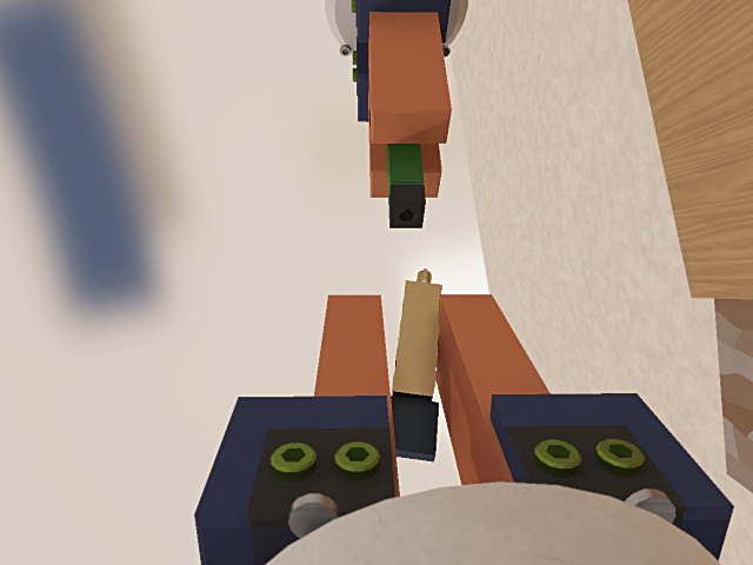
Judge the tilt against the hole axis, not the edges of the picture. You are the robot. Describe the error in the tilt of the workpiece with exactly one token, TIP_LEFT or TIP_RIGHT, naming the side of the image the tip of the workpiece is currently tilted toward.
TIP_RIGHT

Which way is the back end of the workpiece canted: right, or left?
It's canted left.

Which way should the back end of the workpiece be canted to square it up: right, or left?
It should be canted right.

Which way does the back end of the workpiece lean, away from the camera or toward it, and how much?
Toward the camera, 5 degrees.

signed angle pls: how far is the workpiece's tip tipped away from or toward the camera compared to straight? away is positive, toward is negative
+5°

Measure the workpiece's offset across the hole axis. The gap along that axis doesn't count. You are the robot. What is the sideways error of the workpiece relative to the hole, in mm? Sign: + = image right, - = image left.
+4 mm
